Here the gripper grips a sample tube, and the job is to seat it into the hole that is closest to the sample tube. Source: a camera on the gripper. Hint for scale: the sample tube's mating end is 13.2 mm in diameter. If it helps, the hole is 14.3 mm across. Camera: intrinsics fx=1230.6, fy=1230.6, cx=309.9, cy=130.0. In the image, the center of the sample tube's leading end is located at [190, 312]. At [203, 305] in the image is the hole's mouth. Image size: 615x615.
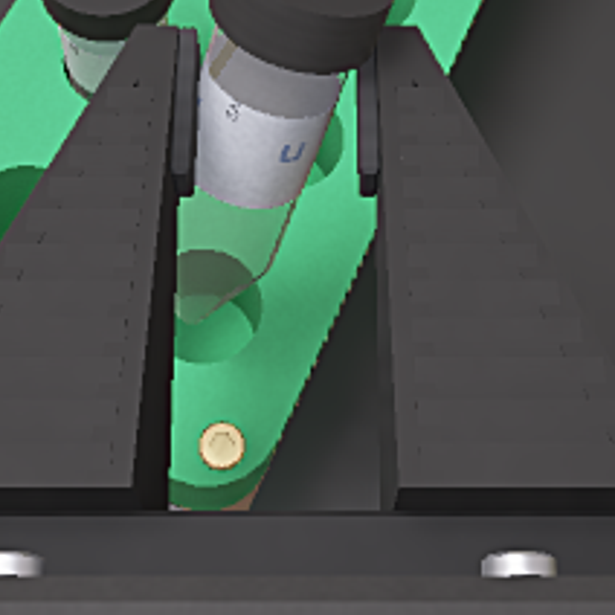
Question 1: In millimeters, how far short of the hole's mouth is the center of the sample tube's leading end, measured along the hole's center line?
Can't tell exactly from nearly end-on: roughly 4 to 20 mm. A side view would settle it.
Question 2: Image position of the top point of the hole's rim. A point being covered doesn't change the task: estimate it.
[205, 248]
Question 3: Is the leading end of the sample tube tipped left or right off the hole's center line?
Left
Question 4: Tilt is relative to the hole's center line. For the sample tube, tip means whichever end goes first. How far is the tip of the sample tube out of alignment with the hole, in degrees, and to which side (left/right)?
12 degrees, left
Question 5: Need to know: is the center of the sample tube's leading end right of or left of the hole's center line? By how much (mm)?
Left, 1.4 mm
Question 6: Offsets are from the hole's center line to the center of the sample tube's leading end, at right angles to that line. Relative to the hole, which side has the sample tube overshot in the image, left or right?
Left
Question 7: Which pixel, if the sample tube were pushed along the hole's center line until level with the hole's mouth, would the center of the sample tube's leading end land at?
[190, 333]
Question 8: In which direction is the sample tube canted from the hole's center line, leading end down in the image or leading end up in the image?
Down
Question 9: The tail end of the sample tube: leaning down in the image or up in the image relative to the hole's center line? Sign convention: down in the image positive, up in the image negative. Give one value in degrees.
-26
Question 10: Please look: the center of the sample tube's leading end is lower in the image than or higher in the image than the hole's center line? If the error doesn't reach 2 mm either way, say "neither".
Lower
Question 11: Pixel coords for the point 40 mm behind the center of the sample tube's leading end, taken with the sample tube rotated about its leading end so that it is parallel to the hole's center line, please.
[187, 190]
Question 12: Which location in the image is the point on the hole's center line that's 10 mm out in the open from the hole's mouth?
[203, 282]
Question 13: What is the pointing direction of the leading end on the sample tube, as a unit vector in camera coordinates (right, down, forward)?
[-0.29, 0.74, 0.61]
